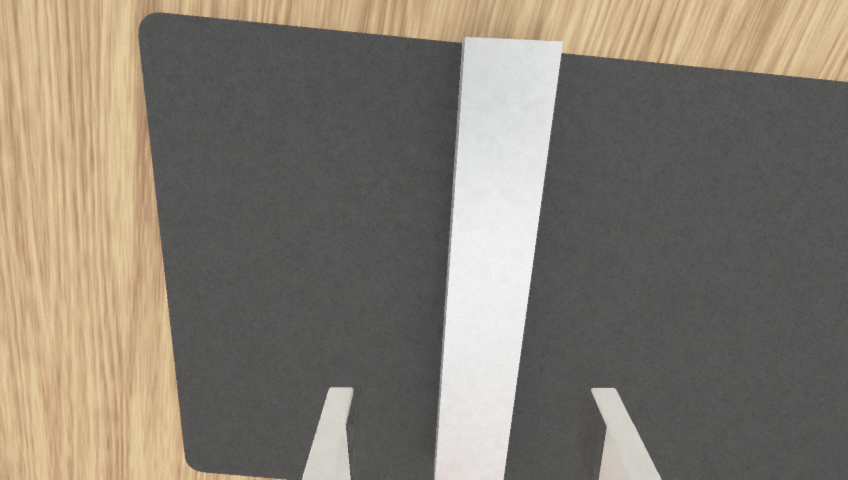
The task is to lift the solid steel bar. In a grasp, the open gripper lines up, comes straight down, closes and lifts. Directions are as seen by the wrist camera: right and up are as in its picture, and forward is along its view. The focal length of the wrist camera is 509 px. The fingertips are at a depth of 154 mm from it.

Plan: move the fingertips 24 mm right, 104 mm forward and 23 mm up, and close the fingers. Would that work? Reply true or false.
true

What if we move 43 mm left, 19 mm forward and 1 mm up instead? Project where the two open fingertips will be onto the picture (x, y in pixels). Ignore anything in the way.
[242, 392] and [433, 393]

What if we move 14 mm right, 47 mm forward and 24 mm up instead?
[413, 313] and [578, 312]

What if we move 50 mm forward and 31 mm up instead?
[378, 293] and [540, 292]

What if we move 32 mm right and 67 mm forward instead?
[454, 361] and [605, 361]

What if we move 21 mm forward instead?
[370, 392] and [560, 393]

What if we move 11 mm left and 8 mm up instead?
[325, 387] and [541, 387]

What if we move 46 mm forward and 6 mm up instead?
[377, 357] and [542, 357]
